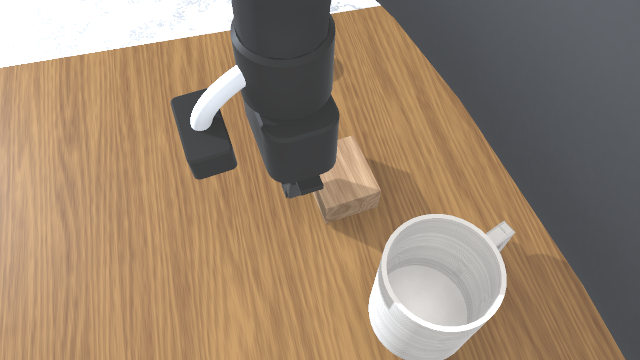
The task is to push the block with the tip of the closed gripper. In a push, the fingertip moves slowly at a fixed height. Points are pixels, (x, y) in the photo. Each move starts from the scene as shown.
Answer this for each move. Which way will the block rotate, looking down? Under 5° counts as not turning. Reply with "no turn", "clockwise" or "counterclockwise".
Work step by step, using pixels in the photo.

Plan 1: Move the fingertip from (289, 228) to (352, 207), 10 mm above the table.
Center of mass: (339, 178)
Looking along the push, its line passes 31 mm right of the center of mass.
Pushing on the right turns it counterclockwise.
Answer: counterclockwise

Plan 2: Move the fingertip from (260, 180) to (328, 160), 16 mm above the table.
Center of mass: (339, 178)
Looking along the push, its line passes 23 mm left of the center of mass.
Pushing on the left turns it clockwise.
Answer: clockwise

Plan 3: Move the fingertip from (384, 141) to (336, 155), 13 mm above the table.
Center of mass: (339, 178)
Looking along the push, its line passes 27 mm right of the center of mass.
Pushing on the right turns it counterclockwise.
Answer: counterclockwise
